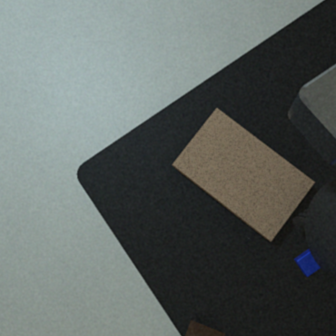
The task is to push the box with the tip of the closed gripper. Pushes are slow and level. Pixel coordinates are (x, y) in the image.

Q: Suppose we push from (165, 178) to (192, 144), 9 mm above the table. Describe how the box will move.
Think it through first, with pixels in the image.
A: In the image, it goes mostly up.
The center of mass is at (241, 173).
The push's line passes left of the center of mass.
Pushing up, left of the center of mass, turns it clockwise.
Answer: It slides, and turns clockwise by about 25° (seen from above).
